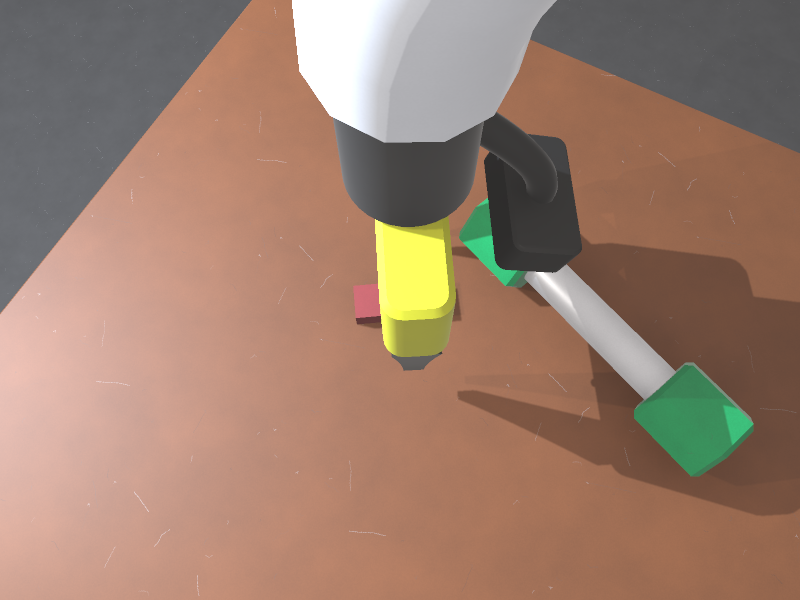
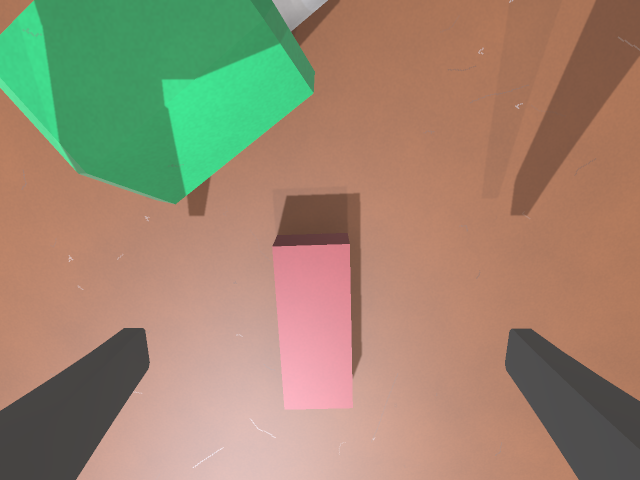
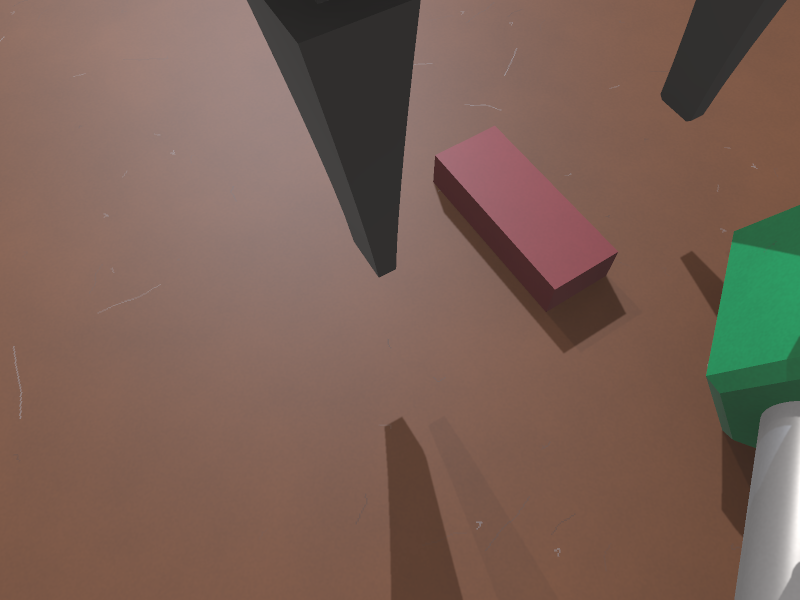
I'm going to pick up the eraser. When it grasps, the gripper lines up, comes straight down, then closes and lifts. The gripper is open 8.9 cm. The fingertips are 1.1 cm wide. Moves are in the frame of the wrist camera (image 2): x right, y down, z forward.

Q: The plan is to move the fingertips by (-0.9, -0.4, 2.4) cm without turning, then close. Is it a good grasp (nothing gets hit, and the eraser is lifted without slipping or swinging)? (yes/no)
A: yes

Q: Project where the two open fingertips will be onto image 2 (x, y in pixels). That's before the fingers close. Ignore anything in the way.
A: (151, 313) and (439, 313)

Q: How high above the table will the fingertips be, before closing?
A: 0.6 cm

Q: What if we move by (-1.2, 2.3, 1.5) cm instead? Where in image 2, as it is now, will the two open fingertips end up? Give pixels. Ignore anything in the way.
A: (128, 411) and (439, 413)

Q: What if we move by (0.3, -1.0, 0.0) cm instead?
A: (158, 306) and (518, 306)

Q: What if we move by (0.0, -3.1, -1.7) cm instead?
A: (113, 218) and (544, 217)
